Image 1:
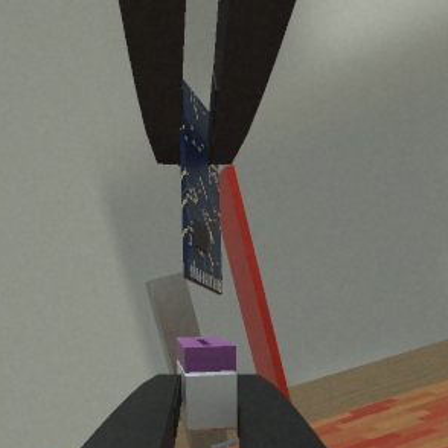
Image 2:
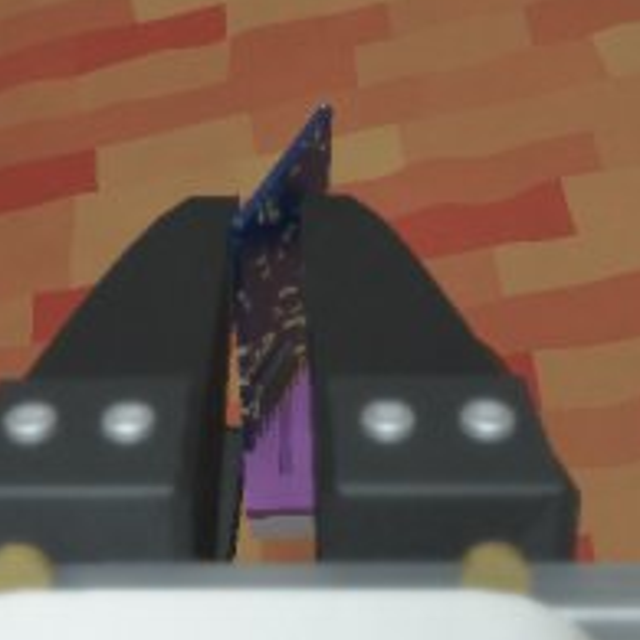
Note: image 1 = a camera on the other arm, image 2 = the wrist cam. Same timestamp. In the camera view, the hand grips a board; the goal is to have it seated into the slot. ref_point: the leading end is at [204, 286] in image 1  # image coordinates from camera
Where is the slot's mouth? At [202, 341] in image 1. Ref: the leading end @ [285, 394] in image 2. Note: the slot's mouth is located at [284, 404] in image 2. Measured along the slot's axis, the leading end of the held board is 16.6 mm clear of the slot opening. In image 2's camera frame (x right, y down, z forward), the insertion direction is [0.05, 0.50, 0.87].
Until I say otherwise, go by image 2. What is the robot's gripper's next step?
Tilt the board's tail end 2 deg to the left and 12 deg nearer to the camera, pivoting on its leading end. Turn it 30 deg anticlockwise, as seen from its tail end. Shift the board 3.9 mm further from the camera. Then slide it straight in.

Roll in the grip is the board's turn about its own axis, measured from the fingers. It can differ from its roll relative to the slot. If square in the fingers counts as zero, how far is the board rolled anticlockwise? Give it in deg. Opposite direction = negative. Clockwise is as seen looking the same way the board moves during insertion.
-29
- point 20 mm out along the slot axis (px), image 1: [200, 276]
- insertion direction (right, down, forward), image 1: [0.03, 0.99, 0.13]
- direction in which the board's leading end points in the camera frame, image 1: [0.03, 1.00, -0.09]
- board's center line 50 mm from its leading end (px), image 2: [283, 202]
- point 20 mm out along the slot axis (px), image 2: [280, 365]
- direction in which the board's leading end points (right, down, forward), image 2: [0.03, 0.67, 0.74]
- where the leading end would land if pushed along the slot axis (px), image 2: [288, 424]
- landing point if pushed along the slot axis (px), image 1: [206, 342]

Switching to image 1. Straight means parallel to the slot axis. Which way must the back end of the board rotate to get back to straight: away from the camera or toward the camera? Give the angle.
Toward the camera, 12°

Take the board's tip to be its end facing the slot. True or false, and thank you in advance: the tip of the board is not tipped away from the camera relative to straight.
True

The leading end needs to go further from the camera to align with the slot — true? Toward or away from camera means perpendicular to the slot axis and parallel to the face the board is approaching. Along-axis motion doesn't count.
yes

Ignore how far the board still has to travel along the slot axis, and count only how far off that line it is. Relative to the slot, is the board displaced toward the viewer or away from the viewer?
Toward the viewer
